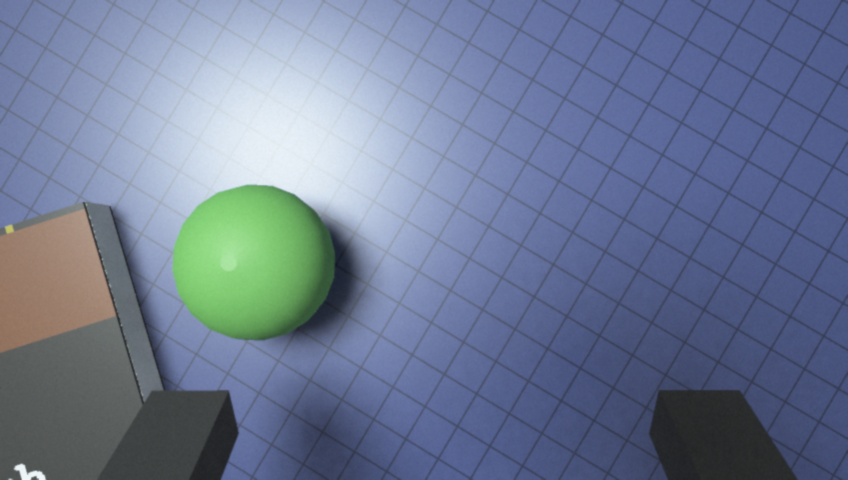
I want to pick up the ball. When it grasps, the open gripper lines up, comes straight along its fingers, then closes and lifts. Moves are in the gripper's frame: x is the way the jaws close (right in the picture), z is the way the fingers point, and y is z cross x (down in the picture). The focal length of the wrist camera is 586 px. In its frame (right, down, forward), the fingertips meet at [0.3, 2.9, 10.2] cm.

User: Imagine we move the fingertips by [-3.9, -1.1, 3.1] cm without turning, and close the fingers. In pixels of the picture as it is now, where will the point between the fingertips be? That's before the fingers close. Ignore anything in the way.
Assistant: [257, 261]

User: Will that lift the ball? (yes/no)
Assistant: yes

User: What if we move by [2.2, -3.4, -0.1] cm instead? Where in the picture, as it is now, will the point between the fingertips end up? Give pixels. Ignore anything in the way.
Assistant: [592, 232]
